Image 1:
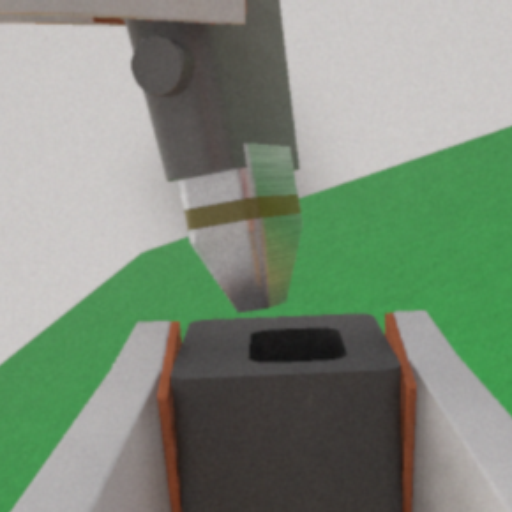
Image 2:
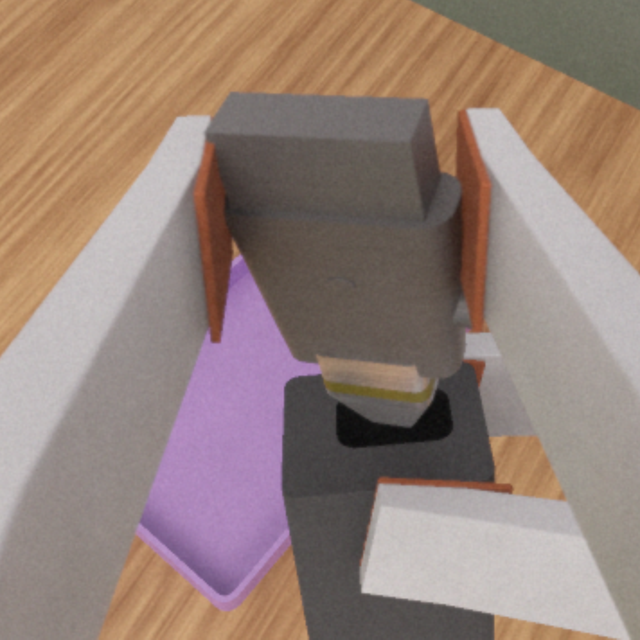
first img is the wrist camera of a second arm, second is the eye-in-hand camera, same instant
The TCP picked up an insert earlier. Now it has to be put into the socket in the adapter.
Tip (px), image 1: [262, 307]
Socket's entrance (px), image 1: [296, 344]
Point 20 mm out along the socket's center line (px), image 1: [290, 205]
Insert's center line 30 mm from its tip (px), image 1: [223, 92]
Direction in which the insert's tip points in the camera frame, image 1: [0.16, 0.96, 0.21]
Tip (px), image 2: [394, 413]
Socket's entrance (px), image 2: [393, 416]
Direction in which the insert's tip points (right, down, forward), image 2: [0.16, 0.73, 0.66]
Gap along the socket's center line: 6 mm
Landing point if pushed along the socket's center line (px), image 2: [396, 435]
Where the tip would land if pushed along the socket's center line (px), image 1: [264, 345]
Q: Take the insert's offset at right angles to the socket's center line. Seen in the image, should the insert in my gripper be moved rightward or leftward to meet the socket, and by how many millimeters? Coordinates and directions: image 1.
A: Rightward, 5 mm
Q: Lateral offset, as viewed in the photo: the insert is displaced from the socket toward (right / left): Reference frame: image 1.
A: Left
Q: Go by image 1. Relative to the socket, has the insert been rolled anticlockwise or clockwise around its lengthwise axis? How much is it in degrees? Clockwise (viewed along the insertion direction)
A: Clockwise, 21°
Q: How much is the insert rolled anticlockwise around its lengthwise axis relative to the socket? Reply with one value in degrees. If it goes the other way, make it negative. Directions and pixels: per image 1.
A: -21
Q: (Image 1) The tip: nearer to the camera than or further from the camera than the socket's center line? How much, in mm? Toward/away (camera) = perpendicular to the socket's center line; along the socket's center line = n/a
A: 0 mm
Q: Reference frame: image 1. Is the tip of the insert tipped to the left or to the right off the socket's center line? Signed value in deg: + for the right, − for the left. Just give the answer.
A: +8
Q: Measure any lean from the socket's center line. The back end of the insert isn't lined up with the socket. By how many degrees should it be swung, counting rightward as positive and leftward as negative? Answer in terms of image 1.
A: +8°
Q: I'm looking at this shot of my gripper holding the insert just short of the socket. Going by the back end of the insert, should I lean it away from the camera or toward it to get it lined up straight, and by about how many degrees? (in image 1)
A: Toward the camera, 7°
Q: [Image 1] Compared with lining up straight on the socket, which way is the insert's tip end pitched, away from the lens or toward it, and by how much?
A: Toward the lens, 7°
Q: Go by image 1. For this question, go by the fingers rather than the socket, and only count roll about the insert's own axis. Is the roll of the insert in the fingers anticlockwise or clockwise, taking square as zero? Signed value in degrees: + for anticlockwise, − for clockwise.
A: -20
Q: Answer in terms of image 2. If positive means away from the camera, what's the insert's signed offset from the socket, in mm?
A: -5 mm
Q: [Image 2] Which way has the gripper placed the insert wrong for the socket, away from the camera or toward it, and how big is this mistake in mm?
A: Toward the camera, 5 mm.
